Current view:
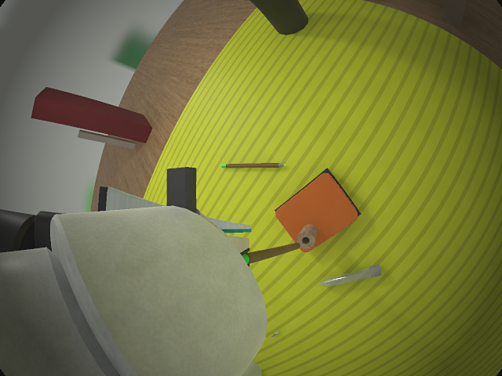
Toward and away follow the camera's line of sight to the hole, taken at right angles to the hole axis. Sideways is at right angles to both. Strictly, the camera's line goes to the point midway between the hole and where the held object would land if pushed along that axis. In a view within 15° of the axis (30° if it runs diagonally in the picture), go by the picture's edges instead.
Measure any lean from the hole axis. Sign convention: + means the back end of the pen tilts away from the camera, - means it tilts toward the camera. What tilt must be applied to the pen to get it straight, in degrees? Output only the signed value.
+12
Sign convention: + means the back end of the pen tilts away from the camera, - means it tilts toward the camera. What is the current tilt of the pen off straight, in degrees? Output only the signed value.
-12
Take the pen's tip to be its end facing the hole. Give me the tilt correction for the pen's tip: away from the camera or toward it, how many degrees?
Toward the camera, 12°
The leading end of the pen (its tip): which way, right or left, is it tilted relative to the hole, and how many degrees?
Right, 13°
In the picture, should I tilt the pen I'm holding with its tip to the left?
Yes
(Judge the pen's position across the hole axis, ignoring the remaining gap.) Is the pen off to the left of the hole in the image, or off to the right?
It's off to the left.
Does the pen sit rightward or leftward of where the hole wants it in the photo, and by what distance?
Leftward, 3.3 mm
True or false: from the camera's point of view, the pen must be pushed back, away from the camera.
False
